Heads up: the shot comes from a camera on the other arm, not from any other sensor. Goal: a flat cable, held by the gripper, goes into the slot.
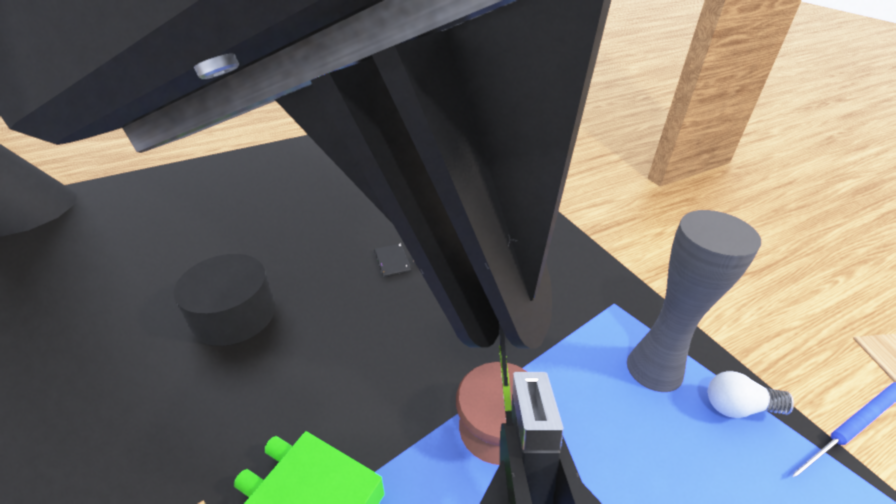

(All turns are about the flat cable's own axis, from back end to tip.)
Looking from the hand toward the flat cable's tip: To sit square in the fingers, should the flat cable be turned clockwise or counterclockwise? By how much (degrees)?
Clockwise, 24.4°
